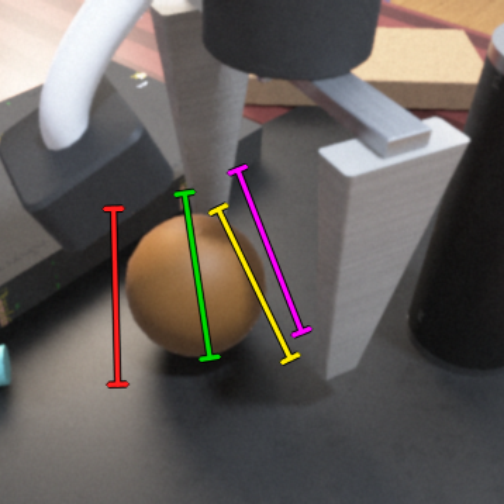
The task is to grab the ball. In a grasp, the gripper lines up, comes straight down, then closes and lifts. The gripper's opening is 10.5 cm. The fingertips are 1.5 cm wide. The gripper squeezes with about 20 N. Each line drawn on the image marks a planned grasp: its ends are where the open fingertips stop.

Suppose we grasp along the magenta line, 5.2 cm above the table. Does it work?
No.
